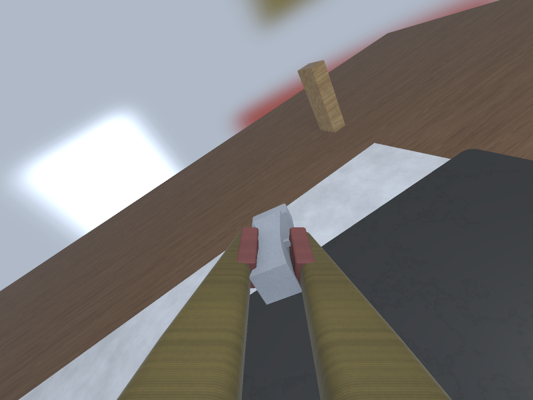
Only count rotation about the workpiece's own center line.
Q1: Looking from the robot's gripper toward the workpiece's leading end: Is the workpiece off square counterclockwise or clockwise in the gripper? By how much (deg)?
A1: counterclockwise, 26°
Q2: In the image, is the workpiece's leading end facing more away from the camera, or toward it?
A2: away
